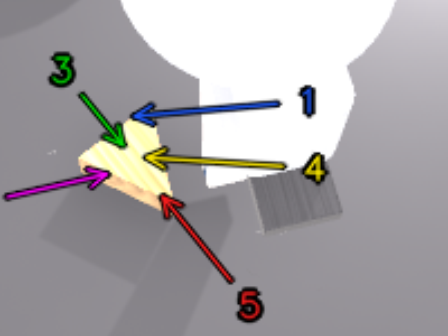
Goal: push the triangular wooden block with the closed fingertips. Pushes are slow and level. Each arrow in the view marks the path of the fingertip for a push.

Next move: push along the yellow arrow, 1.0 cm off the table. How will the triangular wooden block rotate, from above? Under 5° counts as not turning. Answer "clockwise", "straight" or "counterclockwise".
straight
